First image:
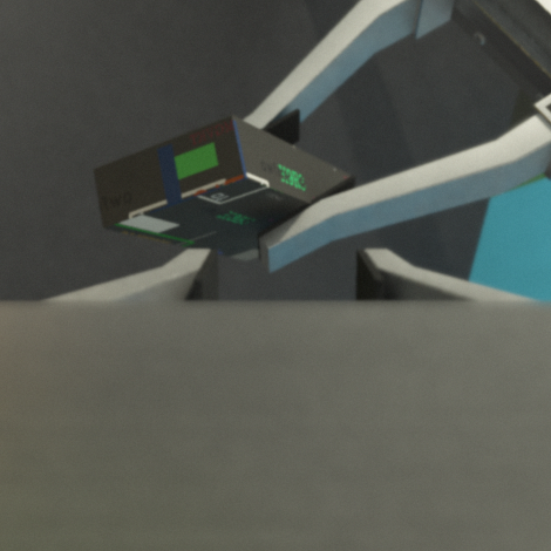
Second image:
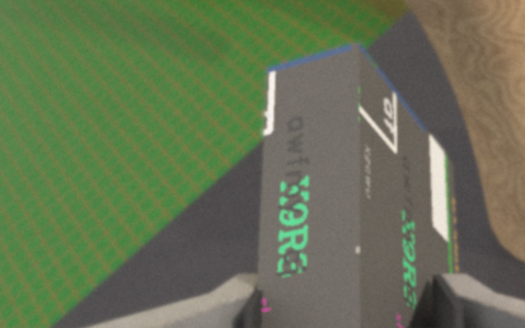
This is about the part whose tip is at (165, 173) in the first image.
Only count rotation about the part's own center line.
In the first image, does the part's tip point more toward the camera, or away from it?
toward
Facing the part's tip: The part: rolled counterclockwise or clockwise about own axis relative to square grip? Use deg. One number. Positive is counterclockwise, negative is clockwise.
-26
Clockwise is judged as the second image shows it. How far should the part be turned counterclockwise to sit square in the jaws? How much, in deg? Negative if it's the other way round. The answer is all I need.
-26
